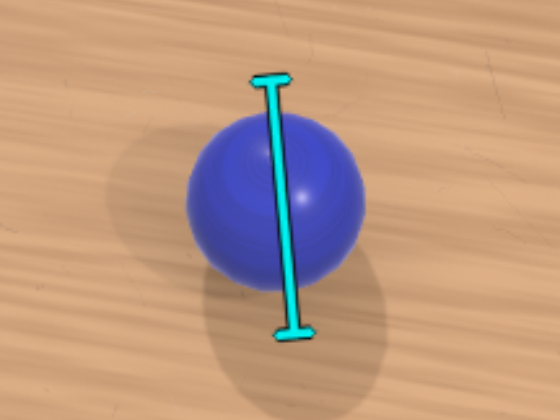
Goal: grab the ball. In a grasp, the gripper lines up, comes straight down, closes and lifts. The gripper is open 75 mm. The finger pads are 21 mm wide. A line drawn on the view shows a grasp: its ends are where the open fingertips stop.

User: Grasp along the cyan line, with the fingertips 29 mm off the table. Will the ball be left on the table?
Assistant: No
